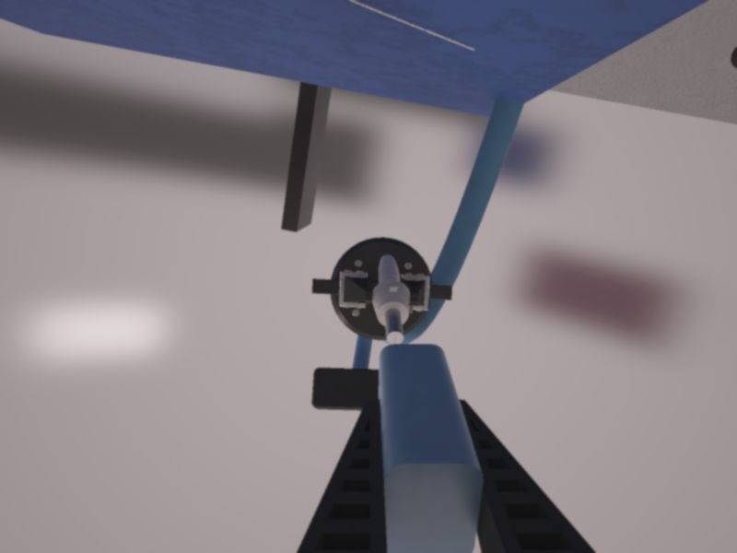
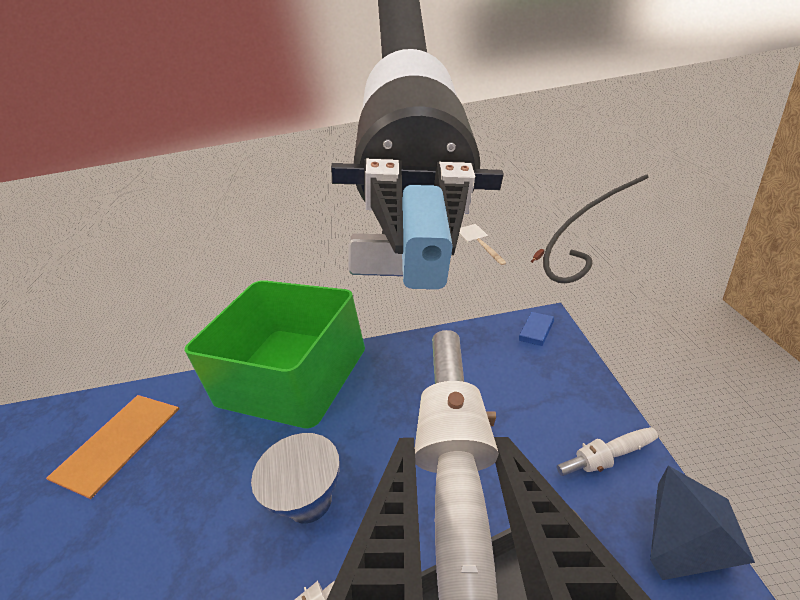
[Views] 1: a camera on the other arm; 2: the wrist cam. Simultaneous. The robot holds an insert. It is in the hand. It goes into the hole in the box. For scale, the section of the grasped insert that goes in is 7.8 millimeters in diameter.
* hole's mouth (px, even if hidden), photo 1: [414, 399]
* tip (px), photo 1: [395, 338]
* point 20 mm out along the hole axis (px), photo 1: [409, 362]
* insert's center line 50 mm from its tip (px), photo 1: [389, 282]
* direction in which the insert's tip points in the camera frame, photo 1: [0.01, 0.49, -0.87]
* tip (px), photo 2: [445, 338]
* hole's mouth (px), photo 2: [431, 253]
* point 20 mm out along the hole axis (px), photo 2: [435, 284]
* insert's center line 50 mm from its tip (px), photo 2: [461, 524]
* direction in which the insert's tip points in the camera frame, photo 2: [0.00, -0.75, 0.66]
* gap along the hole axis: 0.0633 m
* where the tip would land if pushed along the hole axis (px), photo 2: [430, 221]
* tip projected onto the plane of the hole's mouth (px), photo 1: [406, 438]
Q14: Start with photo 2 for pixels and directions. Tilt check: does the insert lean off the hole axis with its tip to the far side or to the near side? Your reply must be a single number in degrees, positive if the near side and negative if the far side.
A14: +8
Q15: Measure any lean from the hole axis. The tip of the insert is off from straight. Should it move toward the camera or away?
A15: away
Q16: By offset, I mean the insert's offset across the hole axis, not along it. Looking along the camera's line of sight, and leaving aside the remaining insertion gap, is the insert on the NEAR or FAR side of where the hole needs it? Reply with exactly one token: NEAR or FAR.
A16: NEAR
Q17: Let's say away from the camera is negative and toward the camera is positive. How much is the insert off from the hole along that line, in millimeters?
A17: +15.3 mm
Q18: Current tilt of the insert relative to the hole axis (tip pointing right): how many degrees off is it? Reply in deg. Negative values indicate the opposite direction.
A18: +2
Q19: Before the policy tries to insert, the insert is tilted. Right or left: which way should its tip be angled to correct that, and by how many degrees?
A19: Left, 2 degrees
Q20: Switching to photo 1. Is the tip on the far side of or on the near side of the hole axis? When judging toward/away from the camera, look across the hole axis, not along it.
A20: far side
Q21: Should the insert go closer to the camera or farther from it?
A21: Closer
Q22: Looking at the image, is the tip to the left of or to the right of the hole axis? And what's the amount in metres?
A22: left, 0.0042 m
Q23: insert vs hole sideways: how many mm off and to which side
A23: 4.2 mm, left
